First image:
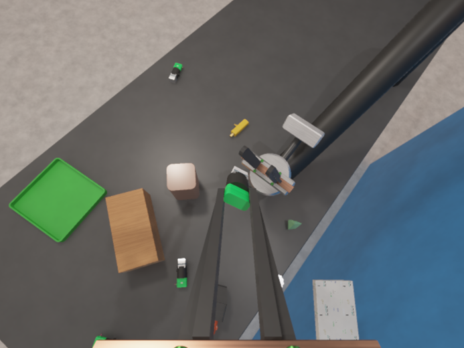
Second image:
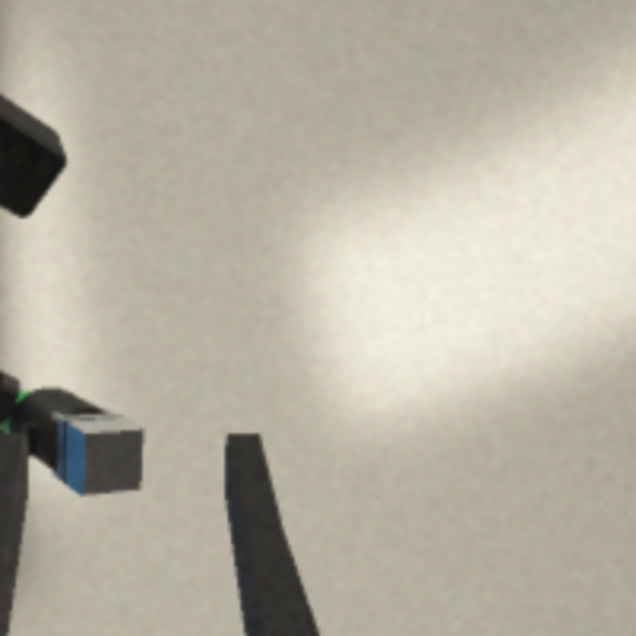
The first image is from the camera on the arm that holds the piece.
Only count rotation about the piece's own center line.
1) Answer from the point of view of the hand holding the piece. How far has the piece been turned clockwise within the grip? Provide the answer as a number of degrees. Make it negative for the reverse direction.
27.8

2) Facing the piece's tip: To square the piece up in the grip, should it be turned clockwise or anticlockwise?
clockwise
